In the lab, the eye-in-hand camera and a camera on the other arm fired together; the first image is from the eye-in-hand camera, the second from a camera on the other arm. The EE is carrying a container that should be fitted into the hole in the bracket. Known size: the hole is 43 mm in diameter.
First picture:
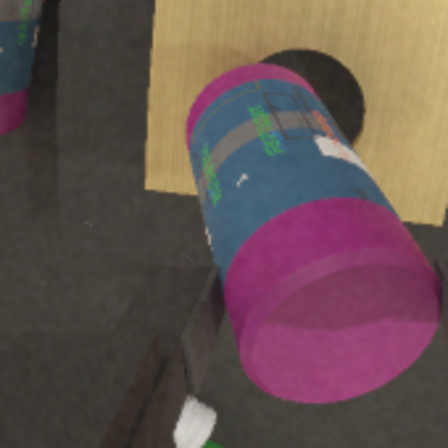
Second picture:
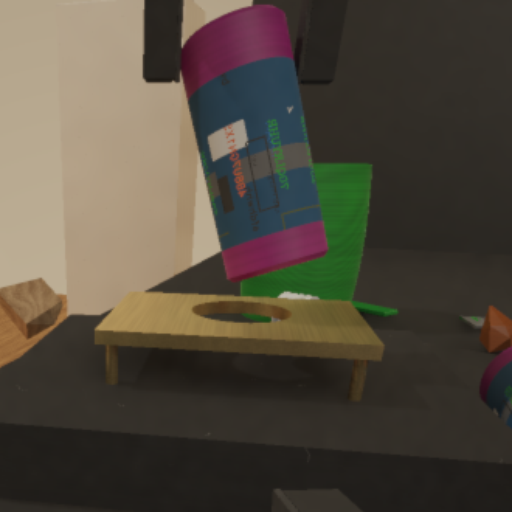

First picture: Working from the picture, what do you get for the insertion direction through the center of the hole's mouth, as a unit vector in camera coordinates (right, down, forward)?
[-0.04, -0.44, 0.90]
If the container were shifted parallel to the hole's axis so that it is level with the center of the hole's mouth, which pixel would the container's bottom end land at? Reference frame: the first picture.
(258, 110)
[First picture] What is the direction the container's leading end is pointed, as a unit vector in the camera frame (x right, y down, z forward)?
[-0.32, -0.59, 0.74]
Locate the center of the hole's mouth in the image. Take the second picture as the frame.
(241, 311)
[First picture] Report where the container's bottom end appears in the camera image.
(253, 125)
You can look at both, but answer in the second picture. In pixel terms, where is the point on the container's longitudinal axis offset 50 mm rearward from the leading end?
(251, 142)
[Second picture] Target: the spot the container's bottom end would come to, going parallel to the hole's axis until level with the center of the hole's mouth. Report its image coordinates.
(272, 312)
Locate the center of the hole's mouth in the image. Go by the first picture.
(299, 113)
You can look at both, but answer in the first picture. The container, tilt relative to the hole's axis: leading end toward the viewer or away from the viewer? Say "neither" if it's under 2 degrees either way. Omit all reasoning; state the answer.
Toward
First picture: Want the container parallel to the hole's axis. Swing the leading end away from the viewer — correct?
Yes
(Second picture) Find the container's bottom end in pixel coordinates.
(277, 269)
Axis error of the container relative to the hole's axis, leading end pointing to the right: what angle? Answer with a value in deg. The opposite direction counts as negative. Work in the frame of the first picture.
-19
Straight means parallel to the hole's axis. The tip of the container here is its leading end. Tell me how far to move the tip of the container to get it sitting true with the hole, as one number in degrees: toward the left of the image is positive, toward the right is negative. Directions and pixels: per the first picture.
-19°
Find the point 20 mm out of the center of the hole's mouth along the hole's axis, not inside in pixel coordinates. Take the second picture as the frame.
(245, 262)
